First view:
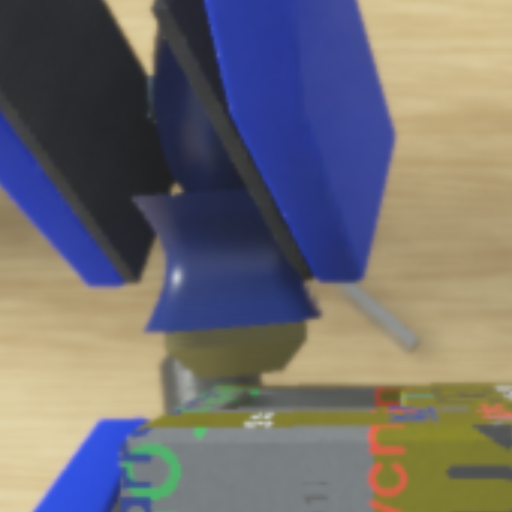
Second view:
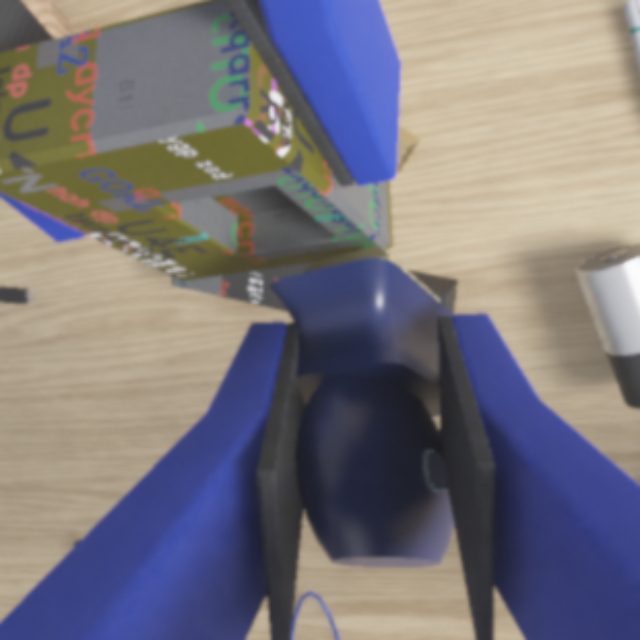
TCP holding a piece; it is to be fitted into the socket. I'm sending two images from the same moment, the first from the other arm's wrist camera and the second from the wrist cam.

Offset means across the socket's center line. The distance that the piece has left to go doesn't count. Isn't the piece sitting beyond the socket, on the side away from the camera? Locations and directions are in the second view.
Yes

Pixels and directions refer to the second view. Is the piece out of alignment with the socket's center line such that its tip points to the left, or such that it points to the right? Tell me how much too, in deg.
1° left

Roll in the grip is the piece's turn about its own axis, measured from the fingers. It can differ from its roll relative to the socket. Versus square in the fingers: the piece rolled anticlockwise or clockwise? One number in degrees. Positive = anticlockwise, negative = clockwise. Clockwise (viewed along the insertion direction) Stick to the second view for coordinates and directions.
+23

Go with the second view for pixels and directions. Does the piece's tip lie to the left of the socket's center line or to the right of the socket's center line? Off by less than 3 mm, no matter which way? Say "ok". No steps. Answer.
Right

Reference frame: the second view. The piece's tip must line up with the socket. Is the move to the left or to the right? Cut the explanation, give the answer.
Left

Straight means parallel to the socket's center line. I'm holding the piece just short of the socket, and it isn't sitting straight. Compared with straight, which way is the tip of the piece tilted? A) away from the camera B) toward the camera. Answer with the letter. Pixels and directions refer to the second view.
A

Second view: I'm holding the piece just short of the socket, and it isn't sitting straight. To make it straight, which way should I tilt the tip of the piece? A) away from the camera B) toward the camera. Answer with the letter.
B
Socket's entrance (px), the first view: (319, 397)
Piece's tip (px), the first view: (242, 367)
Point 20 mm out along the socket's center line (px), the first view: (316, 203)
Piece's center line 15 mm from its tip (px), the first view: (232, 241)
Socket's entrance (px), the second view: (253, 224)
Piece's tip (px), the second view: (367, 266)
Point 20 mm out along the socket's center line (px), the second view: (252, 365)
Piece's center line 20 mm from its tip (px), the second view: (377, 392)
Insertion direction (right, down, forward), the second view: [-0.04, -0.94, 0.34]
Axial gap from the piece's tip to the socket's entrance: 2.1 mm
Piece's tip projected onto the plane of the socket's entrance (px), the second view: (367, 254)
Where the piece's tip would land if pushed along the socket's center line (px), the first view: (242, 385)

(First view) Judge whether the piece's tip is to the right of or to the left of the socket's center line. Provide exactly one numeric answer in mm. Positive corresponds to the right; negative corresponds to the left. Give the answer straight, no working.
-8.4
